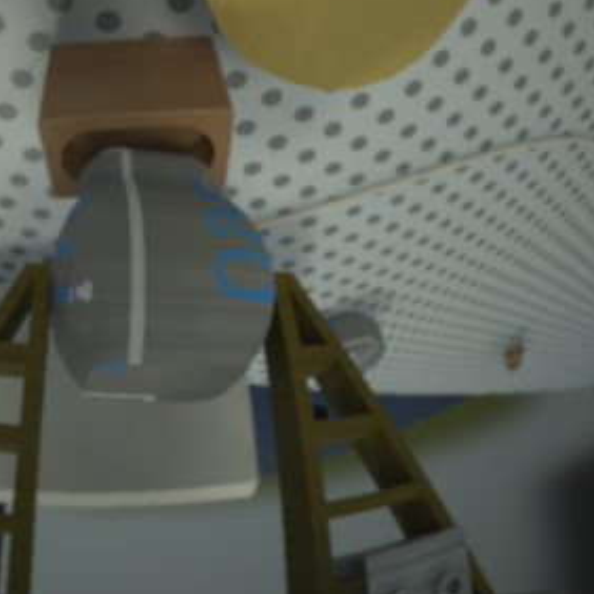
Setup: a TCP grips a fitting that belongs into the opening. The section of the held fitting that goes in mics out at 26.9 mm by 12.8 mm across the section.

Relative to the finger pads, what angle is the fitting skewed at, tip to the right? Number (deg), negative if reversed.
0
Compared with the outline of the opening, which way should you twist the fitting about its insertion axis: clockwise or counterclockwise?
Twist it counterclockwise.
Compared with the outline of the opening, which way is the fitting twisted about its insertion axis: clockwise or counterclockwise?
It's twisted clockwise.
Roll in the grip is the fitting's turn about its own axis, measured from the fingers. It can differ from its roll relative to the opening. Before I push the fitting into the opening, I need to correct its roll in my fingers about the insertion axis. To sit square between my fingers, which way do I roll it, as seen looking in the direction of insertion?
Counterclockwise
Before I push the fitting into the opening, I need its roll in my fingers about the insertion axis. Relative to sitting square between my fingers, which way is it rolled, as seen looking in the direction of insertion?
Clockwise
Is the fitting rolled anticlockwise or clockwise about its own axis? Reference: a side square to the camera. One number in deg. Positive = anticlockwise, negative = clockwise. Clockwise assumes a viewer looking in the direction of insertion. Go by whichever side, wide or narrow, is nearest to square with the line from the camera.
-15
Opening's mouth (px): [137, 158]
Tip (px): [148, 172]
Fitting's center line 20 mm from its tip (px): [154, 258]
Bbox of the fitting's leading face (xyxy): [89, 148, 207, 193]
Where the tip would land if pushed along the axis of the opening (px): [148, 161]
